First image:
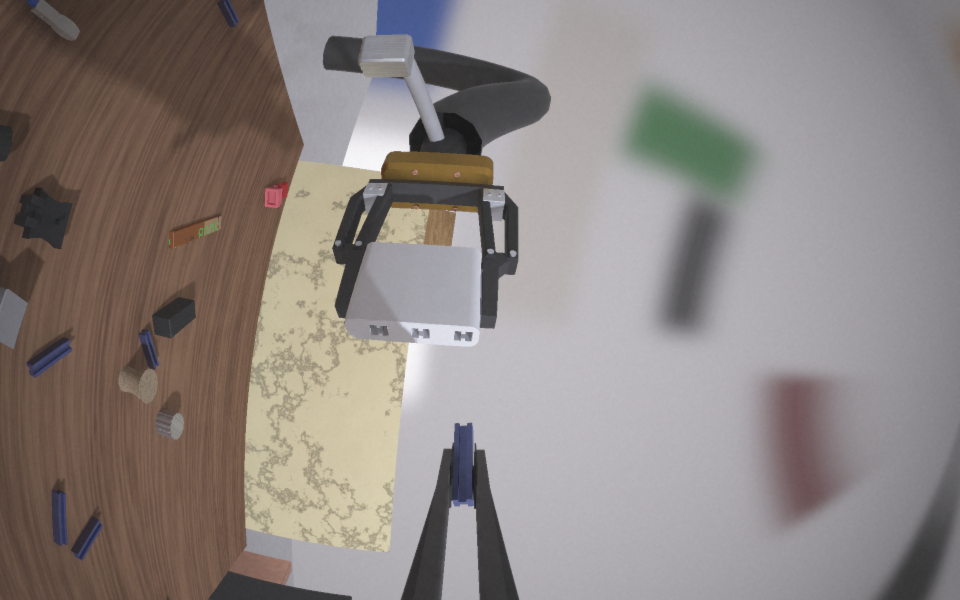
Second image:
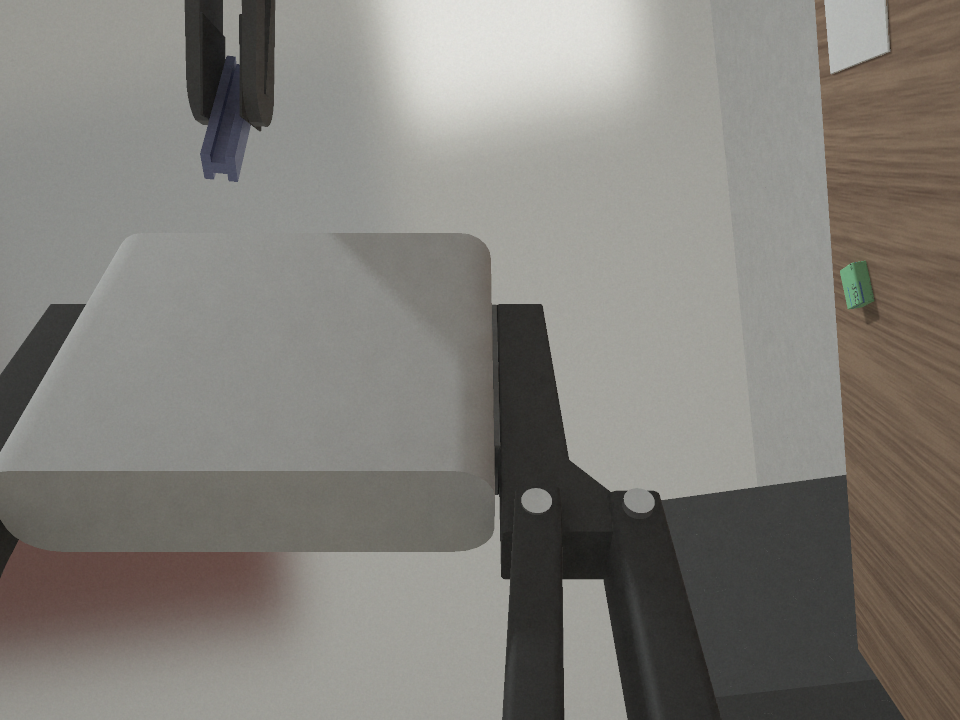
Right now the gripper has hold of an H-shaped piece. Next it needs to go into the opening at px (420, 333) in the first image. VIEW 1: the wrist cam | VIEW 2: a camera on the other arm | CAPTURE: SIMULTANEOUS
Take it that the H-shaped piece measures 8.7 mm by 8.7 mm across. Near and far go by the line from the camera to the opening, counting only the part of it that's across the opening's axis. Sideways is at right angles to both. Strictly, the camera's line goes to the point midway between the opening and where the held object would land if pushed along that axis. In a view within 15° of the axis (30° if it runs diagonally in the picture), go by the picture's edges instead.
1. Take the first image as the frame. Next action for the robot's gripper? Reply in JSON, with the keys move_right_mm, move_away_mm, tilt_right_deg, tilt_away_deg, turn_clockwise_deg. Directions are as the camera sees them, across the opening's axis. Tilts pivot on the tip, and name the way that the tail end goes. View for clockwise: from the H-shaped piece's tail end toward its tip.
{"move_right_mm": -26.9, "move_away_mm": -3.5, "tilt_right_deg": 0, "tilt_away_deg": 14, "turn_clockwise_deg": 9}

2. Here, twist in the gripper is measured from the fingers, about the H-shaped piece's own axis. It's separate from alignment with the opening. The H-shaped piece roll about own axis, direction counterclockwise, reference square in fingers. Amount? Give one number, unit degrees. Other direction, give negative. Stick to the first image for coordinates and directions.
7
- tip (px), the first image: (464, 427)
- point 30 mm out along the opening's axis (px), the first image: (414, 382)
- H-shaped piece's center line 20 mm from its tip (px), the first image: (463, 462)
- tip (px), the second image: (219, 168)
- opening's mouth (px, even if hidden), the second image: (282, 270)
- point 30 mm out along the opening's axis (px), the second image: (305, 195)
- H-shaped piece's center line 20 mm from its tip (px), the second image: (231, 117)
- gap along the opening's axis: 51.3 mm
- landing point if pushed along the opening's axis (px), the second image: (161, 288)
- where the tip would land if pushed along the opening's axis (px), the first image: (467, 341)

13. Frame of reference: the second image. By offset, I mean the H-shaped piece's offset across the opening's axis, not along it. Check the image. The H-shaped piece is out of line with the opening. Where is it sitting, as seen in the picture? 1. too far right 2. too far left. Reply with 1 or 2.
2

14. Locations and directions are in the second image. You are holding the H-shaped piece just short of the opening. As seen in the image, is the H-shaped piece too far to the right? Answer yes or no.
No
